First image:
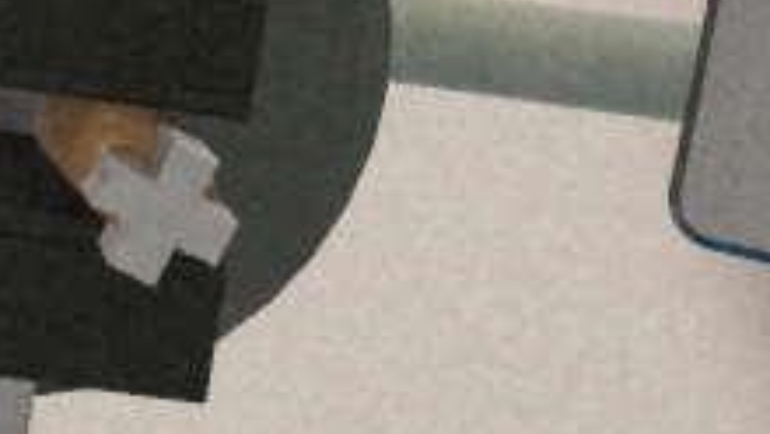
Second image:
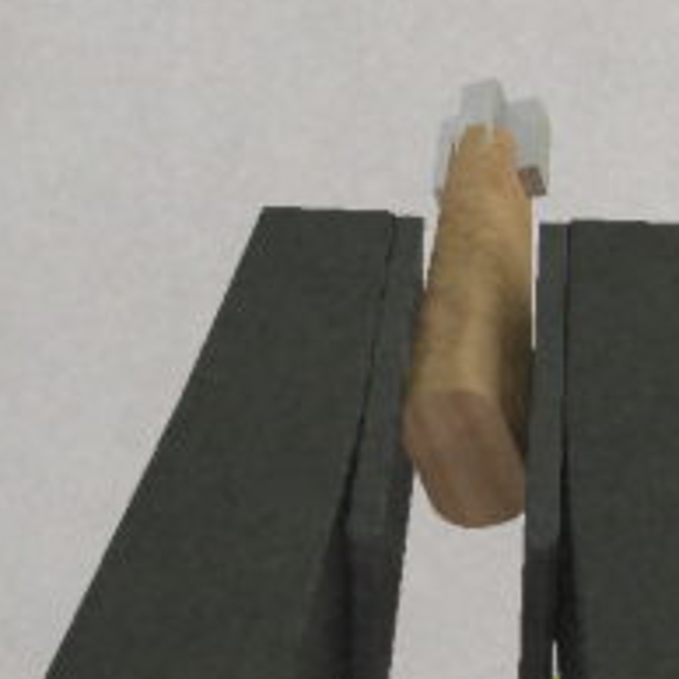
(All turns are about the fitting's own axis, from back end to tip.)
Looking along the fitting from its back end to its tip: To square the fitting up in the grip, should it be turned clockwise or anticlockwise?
clockwise
